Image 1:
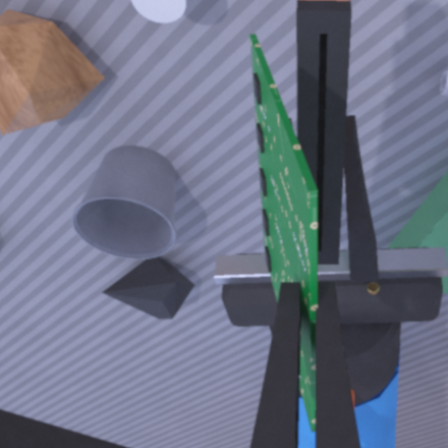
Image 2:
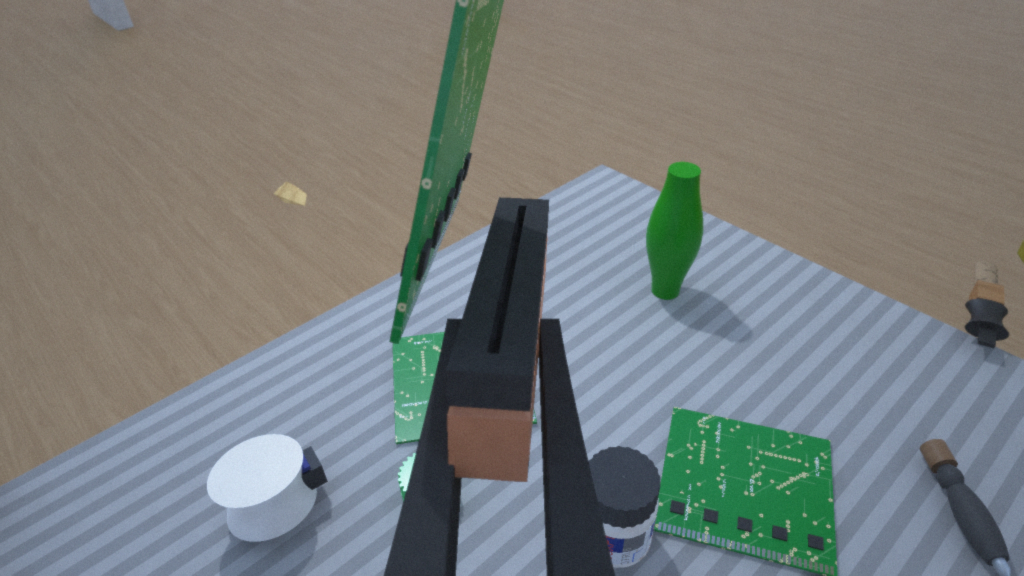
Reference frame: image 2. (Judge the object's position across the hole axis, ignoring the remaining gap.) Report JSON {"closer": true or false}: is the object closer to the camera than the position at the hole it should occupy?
{"closer": false}
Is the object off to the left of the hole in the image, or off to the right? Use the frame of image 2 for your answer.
It's off to the left.
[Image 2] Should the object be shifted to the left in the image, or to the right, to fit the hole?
It should be shifted to the right.
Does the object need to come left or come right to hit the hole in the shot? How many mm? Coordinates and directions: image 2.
Right, 17.1 mm
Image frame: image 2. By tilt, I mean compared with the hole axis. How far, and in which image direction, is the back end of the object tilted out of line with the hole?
13° to the right
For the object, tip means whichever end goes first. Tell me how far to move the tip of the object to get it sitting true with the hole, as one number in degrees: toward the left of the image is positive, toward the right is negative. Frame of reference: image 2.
-13°
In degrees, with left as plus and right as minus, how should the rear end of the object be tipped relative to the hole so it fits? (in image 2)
+13°
